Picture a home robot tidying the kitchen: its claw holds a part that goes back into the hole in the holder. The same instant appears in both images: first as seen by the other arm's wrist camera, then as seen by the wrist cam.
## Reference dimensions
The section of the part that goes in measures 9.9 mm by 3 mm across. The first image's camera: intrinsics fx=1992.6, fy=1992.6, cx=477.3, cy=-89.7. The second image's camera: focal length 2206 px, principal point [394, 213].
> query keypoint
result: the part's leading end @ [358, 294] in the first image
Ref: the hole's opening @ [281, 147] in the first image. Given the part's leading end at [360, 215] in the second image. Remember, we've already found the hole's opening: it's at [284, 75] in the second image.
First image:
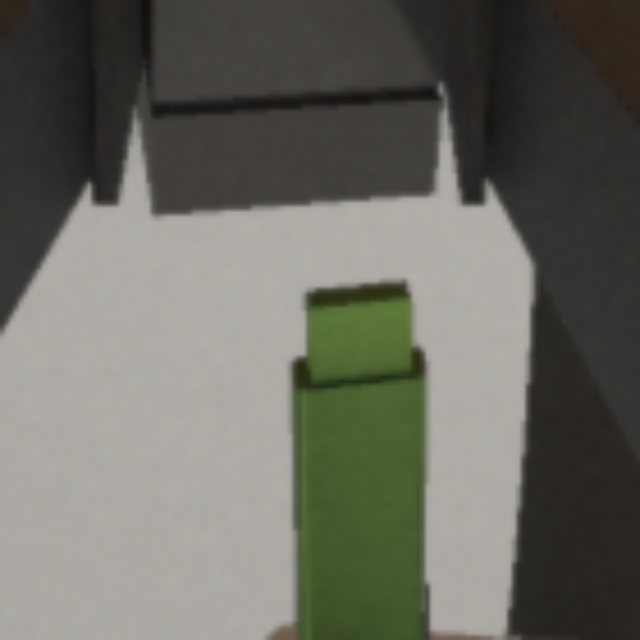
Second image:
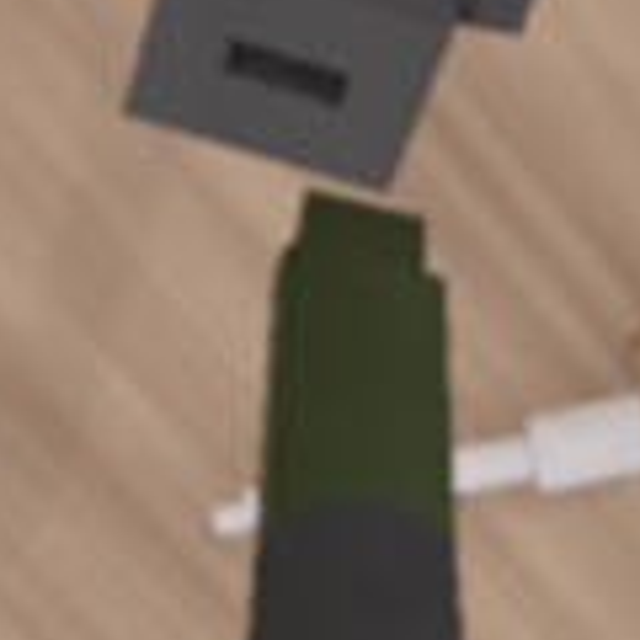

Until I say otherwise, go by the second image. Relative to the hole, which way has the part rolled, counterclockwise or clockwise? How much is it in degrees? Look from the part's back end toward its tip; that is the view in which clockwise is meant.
2° counterclockwise

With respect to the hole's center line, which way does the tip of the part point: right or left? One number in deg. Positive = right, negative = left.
-3

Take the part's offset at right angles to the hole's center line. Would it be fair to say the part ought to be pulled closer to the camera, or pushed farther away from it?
pulled

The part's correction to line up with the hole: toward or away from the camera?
Toward

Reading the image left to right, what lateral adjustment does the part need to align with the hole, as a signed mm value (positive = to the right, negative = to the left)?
-7.7 mm

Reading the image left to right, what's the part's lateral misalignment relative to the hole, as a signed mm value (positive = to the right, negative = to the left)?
+7.7 mm

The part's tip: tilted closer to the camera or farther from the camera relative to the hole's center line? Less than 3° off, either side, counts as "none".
none
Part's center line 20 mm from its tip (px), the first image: [359, 454]
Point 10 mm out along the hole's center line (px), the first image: [278, 237]
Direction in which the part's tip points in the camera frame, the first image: [0.03, -0.88, -0.47]
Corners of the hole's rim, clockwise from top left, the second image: [231, 38], [350, 76], [337, 110], [219, 74]
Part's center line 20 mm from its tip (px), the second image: [358, 376]
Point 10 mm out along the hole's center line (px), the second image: [274, 138]
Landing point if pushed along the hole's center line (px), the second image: [372, 101]
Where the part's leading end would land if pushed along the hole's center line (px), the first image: [367, 142]

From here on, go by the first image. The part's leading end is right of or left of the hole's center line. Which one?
Right

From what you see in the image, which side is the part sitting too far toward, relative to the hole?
The right
